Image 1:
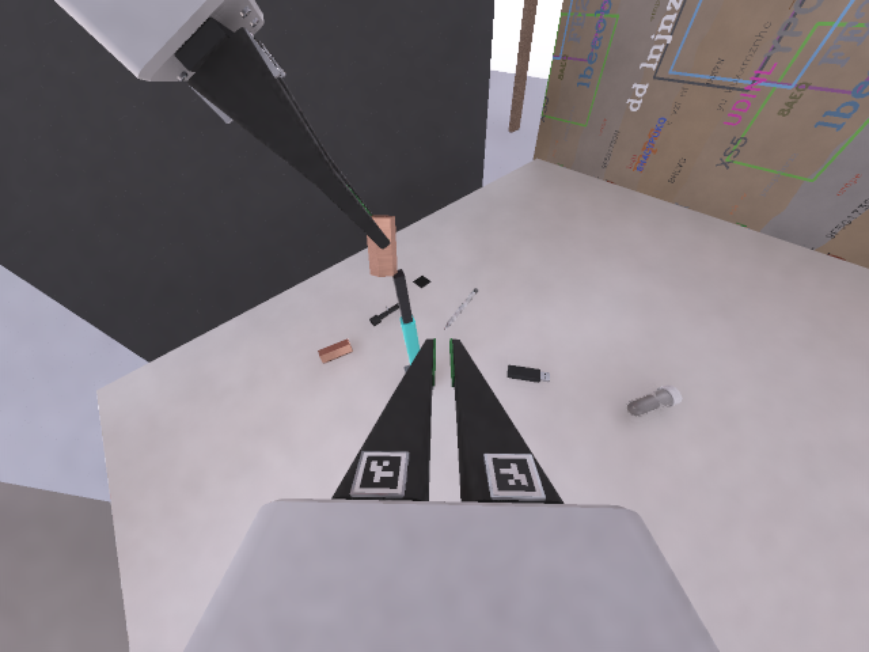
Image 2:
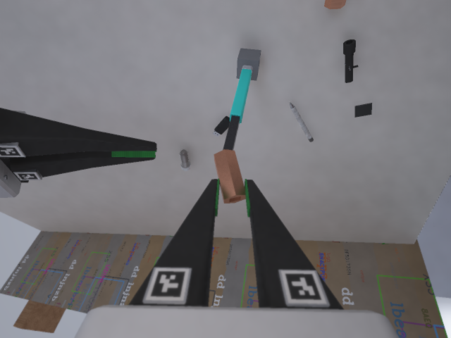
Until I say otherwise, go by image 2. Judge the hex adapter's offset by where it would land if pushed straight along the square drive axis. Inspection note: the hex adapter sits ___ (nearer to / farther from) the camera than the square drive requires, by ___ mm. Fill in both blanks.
Nearer to, 11 mm

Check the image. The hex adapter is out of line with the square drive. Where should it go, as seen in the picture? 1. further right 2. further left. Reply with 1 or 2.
1

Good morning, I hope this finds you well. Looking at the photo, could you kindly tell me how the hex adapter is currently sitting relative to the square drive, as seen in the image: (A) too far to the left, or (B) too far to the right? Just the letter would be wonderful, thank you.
A

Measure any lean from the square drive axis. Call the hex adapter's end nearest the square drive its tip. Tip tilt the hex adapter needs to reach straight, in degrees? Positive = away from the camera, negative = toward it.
+9.1°

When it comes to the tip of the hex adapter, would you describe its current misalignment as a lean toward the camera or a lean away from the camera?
Toward

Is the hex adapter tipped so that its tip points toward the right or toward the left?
Its tip points toward the left.
